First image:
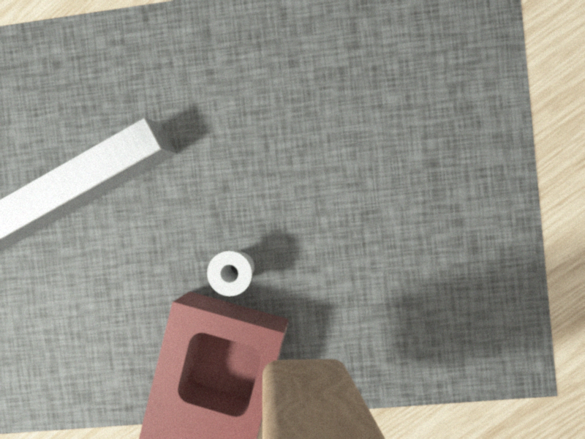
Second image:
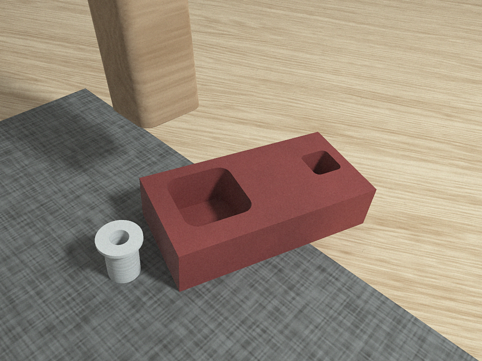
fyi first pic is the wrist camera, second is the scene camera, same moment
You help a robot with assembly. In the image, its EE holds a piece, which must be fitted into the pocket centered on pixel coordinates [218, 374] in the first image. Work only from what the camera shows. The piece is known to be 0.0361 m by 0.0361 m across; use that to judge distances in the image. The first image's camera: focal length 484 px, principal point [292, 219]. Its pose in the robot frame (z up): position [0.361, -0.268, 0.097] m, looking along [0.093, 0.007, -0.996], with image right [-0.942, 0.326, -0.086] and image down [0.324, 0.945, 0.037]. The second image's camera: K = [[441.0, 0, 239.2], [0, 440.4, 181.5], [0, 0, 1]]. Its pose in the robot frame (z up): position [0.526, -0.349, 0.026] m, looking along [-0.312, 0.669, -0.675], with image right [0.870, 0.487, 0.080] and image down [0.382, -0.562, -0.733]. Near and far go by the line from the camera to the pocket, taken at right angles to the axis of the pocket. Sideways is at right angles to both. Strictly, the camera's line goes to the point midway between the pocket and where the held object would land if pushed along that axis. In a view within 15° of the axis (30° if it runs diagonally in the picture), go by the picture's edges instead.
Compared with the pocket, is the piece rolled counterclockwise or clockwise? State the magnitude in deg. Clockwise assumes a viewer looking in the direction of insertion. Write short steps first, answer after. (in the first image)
Across its tip, its midline runs from [263, 402] to [345, 400]
Matched to the pocket, that would run from [264, 391] to [344, 410]
So it's rolled about 15° counterclockwise
Final answer: Counterclockwise, 15 degrees
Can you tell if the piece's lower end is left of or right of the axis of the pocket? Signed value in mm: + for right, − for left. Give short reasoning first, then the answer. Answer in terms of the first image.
Tip at [304, 401], pocket at [218, 374]
Gap along the axis ≈ 30.5 mm
Pushed straight in, it lands at [308, 375]
Its miss has a component of 83.7 px right
Scale that way ≈ 2.03 px/mm
Offset = 83.7 / 2.03 = 41.2 mm
Final answer: 41.2
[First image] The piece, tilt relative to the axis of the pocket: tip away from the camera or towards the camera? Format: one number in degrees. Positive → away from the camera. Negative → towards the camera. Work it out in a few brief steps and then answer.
Tip at [304, 401]
30 mm back along its center line: [312, 433]
If it were straight, that would be at [299, 435]
The difference has a component of 6.4 px towards the camera
At about 2.66 px/mm, that's 6.4 / 2.66 = 2.4 mm
Its rear end leans asin(2.4 / 30) = 5° that way, so its tip points away from the camera
Final answer: 5
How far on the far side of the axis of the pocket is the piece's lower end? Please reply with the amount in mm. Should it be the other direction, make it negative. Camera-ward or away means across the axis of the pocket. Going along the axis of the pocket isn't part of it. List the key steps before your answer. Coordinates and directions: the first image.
The first image: tip at [304, 401], pocket at [218, 374]
The second image: tip at [156, 107], pocket at [208, 194]
Let g be the gap along the axis, d the offset away from the first image's camera, and s the offset to the right in the first image
s ≈ 41.2 mm
In the first image it looks -11.0 mm out along the axis: 0.4 g + 0.9 d - 0.18 s = -11.0
In the second image it looks 45.2 mm out along the axis: 0.71 g + 0.22 d + 0.66 s = 45.2
Solving: g = 30.8 mm, d = -17.7 mm
Final answer: -17.7
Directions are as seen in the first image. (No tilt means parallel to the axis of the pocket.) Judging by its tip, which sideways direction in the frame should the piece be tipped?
Right
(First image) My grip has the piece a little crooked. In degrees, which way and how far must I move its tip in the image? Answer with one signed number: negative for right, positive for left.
-8°
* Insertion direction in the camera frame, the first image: [0.09, -0.04, 1.00]
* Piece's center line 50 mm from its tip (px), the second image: [139, 9]
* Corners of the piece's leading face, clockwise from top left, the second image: [110, 107], [165, 86], [202, 106], [145, 131]
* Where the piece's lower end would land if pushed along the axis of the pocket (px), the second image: [158, 152]
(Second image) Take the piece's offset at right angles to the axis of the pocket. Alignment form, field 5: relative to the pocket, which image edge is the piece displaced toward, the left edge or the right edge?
Left edge
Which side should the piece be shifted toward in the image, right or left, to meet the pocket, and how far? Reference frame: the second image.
Right, 27.0 mm
